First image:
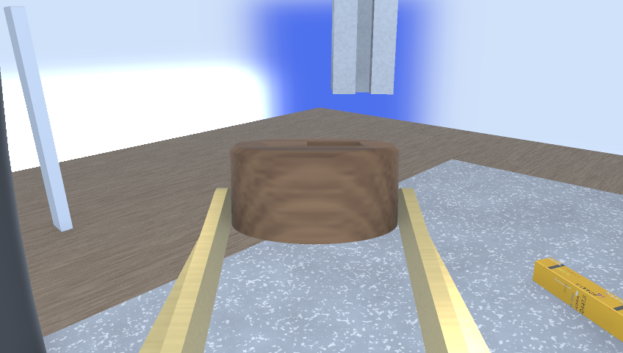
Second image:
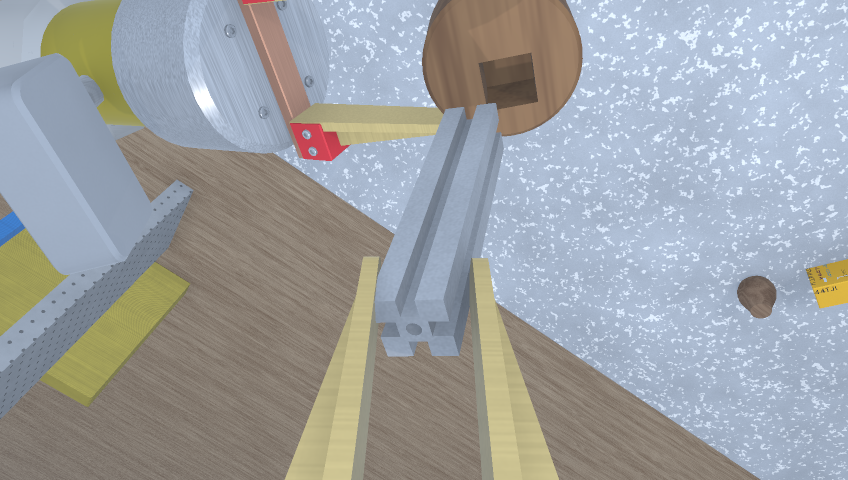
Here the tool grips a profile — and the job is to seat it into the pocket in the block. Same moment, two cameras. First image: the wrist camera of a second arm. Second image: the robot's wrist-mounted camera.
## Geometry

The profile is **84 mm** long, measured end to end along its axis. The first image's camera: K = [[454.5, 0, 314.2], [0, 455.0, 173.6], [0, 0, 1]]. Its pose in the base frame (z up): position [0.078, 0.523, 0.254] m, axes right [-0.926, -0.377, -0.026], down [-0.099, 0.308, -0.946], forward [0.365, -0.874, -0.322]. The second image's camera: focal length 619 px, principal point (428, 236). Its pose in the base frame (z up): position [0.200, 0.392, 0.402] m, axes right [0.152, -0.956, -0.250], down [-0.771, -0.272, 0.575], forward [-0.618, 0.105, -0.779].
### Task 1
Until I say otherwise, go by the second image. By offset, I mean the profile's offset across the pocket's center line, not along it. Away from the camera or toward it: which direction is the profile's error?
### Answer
Away from the camera.

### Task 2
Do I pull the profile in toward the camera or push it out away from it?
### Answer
Pull it in toward the camera, 7.9 mm.

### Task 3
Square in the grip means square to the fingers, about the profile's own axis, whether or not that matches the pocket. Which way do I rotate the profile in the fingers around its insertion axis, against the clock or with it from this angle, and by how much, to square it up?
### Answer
With the clock, 14°

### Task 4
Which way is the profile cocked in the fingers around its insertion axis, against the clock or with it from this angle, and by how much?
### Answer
Against the clock, 14°

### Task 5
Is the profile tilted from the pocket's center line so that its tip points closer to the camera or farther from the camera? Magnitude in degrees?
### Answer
1° closer

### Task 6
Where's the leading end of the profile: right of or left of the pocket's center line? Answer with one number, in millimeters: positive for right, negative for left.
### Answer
-10.6

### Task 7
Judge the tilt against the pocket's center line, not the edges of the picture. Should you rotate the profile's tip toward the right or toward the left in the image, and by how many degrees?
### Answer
Toward the left, 8°

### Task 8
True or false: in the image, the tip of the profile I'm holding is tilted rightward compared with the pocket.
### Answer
True
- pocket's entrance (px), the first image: (334, 143)
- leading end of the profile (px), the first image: (360, 91)
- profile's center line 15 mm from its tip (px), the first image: (362, 31)
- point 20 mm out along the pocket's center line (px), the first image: (334, 74)
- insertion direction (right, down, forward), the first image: [0.00, 0.99, 0.15]
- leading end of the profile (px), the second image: (475, 129)
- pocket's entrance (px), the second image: (508, 82)
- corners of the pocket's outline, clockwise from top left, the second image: (478, 63), (531, 52), (538, 101), (487, 111)
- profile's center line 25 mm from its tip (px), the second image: (461, 172)
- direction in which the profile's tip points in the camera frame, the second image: [0.20, -0.60, 0.78]
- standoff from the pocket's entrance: 14.8 mm
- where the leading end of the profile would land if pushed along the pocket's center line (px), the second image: (475, 108)
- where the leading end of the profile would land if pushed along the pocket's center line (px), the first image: (359, 146)
